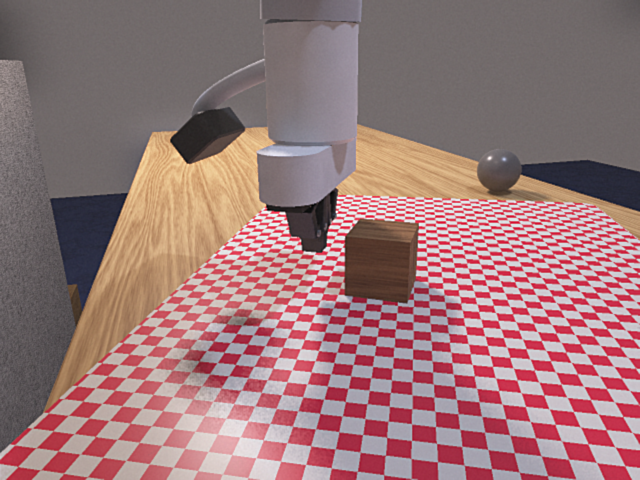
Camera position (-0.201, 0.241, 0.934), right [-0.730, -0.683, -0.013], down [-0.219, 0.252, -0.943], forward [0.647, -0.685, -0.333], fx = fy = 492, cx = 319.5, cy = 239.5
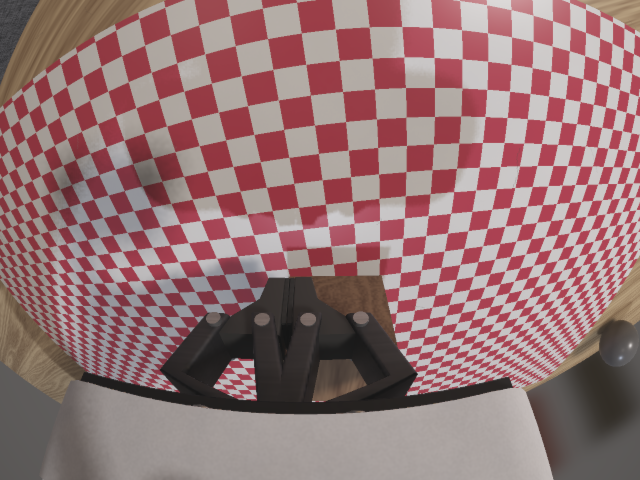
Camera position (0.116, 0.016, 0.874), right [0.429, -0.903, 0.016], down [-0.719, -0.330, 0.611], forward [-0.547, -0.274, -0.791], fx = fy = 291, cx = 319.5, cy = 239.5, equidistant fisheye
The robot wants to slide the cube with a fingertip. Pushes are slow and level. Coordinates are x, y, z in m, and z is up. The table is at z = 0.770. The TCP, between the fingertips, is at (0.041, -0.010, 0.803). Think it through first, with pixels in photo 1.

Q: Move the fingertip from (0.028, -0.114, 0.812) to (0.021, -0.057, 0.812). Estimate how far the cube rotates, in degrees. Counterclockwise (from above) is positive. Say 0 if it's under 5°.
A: Center of mass: (382, 258)
Path: (407, 211) to (374, 228)
Looking along the push, its line passes 0.015 m right of the center of mass.
Pushing on the right turns it counterclockwise.
Answer: 9
